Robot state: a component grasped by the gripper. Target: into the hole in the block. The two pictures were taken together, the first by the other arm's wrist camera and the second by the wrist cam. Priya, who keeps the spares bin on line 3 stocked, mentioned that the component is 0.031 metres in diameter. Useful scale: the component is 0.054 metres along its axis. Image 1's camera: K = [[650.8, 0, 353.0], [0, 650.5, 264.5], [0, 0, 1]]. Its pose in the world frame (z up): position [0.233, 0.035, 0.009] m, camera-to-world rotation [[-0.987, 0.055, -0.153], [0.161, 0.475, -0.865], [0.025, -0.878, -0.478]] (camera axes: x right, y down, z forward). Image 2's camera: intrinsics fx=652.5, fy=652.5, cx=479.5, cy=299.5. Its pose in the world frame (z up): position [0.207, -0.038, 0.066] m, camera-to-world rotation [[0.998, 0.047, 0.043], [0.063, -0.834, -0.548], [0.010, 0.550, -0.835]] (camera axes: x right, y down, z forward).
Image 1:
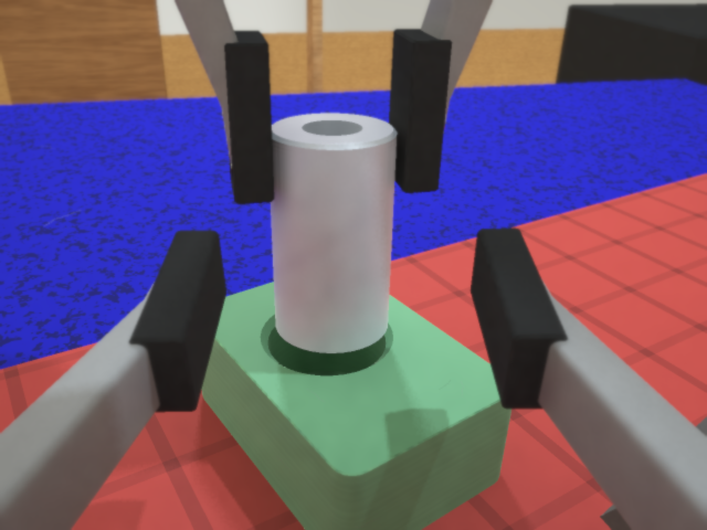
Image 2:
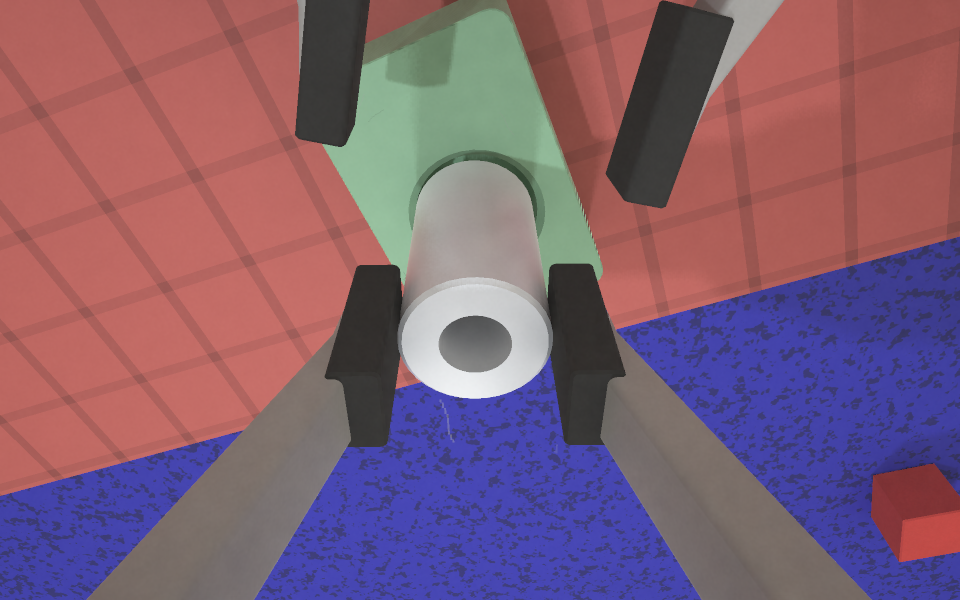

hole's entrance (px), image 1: (327,334)
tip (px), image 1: (331,321)
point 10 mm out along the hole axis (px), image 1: (327,304)
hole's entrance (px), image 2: (476,215)
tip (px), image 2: (474,215)
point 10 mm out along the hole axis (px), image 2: (477,232)
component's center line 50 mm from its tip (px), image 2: (475,332)
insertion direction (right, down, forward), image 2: [-0.01, -0.55, 0.84]
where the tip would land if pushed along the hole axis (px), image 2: (474,204)
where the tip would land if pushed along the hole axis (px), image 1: (331,340)
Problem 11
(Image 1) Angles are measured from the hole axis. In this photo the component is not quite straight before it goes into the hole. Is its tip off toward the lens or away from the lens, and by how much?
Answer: Toward the lens, 2°
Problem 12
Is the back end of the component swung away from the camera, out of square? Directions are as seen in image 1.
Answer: Yes
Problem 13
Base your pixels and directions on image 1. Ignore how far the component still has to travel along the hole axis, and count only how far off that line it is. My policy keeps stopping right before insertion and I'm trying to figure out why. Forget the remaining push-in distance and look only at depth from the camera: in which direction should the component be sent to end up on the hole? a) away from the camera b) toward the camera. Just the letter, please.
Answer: a
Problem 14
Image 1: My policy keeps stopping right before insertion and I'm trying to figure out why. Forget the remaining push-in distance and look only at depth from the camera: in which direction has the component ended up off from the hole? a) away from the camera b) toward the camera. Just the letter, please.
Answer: b
